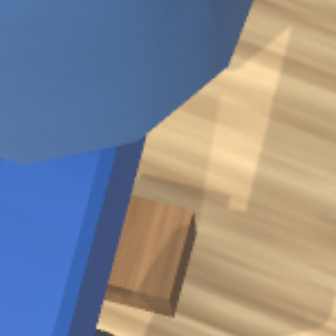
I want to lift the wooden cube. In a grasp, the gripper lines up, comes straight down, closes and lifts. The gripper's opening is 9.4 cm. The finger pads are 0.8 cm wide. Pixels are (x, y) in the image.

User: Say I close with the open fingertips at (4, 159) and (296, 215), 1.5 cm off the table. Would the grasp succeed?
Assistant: No.
